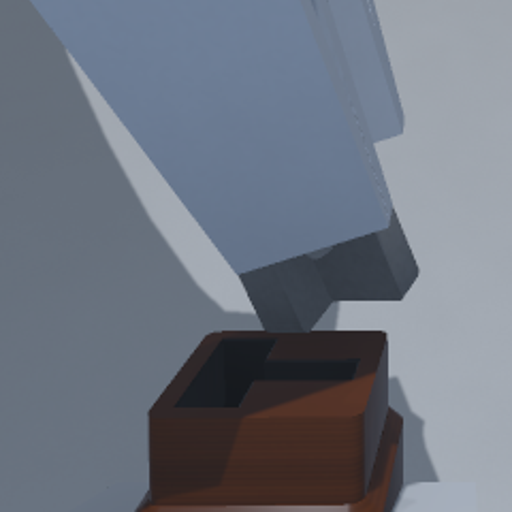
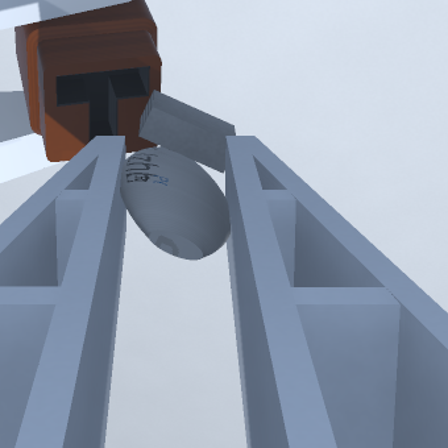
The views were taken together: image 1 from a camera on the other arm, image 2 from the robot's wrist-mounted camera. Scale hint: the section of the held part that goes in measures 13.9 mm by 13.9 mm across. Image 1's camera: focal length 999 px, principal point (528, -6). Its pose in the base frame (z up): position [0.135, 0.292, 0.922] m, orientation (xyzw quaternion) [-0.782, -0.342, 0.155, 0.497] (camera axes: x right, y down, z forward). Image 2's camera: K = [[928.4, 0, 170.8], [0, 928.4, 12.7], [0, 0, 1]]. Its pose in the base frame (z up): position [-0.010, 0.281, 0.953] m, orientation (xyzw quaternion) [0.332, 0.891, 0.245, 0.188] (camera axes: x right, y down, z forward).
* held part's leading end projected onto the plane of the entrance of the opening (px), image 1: (357, 323)
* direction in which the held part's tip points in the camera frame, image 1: [0.30, 0.90, 0.31]
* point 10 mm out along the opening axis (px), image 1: (276, 264)
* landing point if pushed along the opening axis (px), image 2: (169, 130)
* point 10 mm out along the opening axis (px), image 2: (115, 149)
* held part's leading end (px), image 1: (357, 289)
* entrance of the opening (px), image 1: (278, 369)
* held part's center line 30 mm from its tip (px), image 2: (175, 225)
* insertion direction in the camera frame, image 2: [-0.25, -0.49, 0.84]

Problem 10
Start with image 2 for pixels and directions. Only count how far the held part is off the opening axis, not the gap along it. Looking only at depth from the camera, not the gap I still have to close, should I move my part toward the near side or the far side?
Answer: Toward the near side.

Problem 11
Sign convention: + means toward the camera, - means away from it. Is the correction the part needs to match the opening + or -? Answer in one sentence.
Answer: The correction is +.

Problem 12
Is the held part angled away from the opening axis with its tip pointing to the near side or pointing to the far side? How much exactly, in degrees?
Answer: far side, 22°

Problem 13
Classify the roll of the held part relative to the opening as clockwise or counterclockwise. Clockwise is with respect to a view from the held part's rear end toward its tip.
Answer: clockwise
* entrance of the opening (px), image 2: (103, 109)

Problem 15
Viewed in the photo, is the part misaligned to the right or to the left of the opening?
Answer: Right

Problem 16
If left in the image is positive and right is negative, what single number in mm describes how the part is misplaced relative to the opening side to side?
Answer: -8.8 mm
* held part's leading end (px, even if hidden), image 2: (175, 144)
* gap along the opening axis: 3.7 mm

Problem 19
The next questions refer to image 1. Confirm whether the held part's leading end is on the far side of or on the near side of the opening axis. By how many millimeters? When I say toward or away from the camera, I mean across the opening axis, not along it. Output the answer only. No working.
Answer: far side, 9.7 mm
